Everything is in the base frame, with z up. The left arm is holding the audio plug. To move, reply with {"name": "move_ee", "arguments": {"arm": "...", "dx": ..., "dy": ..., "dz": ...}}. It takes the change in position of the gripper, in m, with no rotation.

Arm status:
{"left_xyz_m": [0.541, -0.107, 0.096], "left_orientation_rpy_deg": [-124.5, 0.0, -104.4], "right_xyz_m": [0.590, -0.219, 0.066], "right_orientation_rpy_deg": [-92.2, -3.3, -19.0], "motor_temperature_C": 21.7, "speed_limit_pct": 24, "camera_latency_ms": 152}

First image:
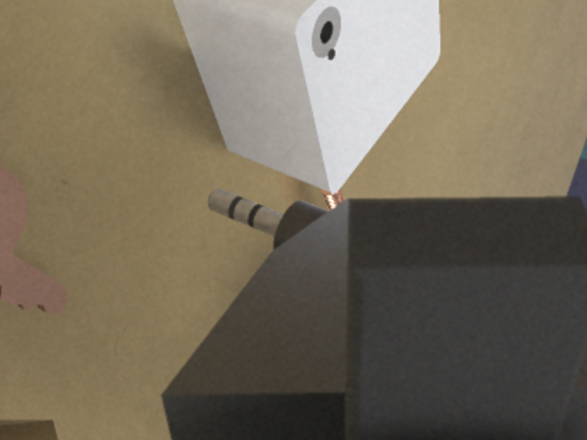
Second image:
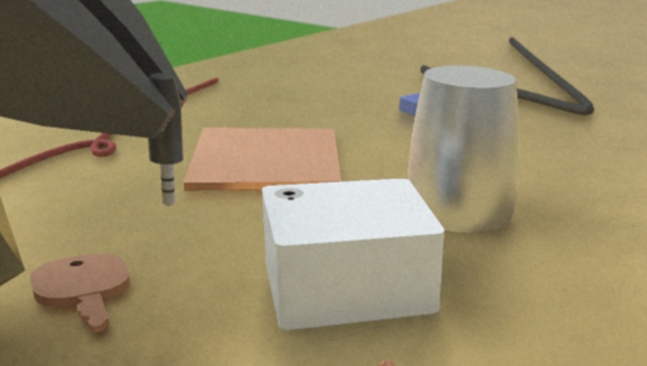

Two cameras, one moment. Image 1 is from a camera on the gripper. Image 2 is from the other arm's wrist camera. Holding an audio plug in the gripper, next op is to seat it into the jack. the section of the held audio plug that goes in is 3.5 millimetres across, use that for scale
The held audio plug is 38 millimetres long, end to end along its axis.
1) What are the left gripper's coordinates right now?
[0.541, -0.107, 0.096]
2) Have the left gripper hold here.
{"name": "move_ee", "arguments": {"arm": "left", "dx": 0.000, "dy": 0.000, "dz": 0.000}}
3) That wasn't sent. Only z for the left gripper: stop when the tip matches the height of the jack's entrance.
{"name": "move_ee", "arguments": {"arm": "left", "dx": 0.000, "dy": 0.000, "dz": -0.001}}
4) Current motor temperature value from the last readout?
21.7 C
